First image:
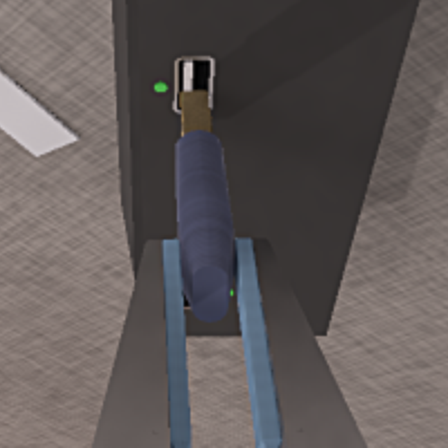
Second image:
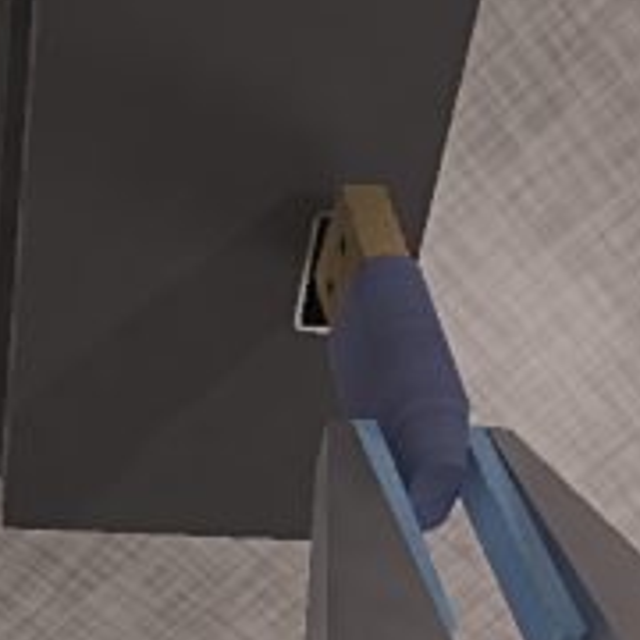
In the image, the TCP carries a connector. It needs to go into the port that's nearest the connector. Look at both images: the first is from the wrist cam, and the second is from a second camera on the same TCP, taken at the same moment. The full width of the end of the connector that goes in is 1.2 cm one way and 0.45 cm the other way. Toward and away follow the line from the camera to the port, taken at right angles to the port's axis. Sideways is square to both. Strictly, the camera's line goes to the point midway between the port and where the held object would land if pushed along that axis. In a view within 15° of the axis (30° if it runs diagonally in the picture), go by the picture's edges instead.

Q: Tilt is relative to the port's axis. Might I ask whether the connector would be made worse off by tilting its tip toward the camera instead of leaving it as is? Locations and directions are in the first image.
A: No
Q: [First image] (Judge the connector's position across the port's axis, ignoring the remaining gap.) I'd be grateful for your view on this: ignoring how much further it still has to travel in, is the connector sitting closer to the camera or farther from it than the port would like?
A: farther
